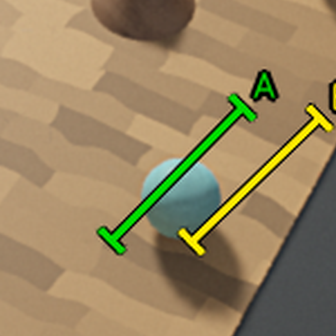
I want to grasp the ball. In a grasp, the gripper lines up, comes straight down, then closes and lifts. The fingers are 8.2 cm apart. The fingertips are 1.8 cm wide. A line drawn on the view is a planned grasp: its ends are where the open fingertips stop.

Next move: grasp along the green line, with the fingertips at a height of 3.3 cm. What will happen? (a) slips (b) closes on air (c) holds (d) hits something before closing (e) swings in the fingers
b
